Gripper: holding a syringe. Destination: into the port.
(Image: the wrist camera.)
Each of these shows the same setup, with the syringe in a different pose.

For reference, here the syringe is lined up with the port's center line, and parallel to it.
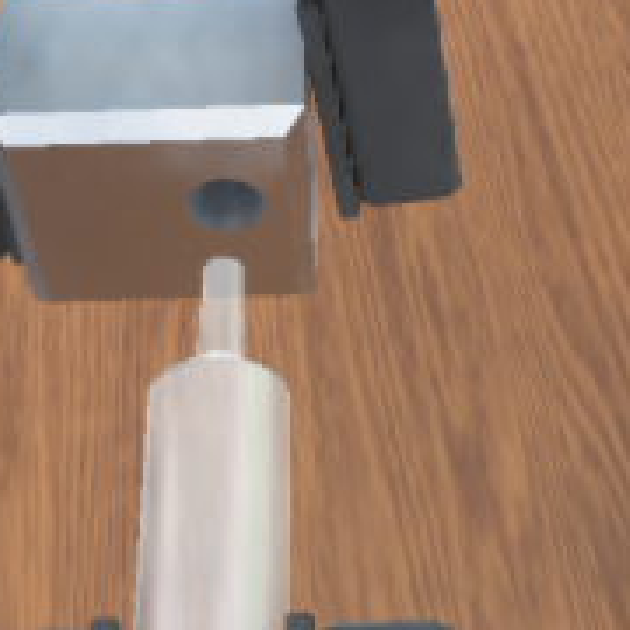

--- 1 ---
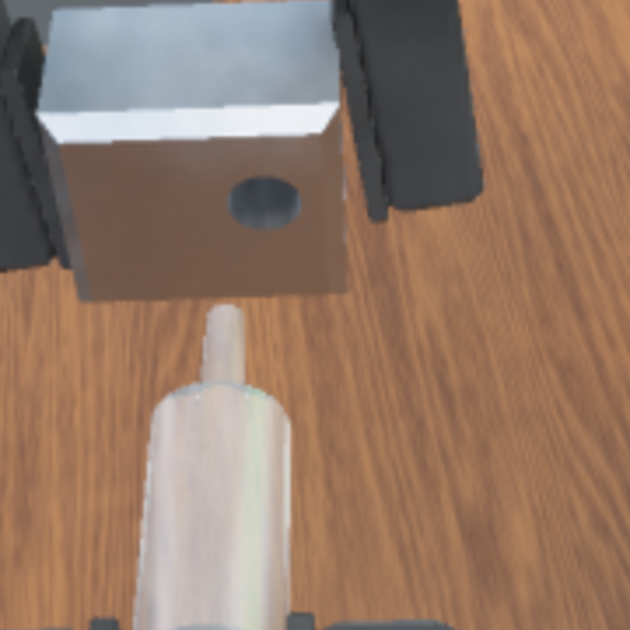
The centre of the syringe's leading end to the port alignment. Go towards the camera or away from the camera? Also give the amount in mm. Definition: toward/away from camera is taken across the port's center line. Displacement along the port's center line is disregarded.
Towards, 0.5 mm
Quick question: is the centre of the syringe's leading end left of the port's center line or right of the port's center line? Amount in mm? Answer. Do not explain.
Left, 3.0 mm
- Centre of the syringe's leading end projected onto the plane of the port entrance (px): (230, 206)
